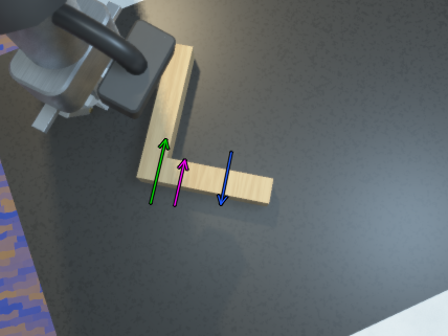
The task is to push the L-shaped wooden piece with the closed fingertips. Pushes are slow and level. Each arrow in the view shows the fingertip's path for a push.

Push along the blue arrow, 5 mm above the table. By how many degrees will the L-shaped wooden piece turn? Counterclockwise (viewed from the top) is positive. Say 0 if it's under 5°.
-22
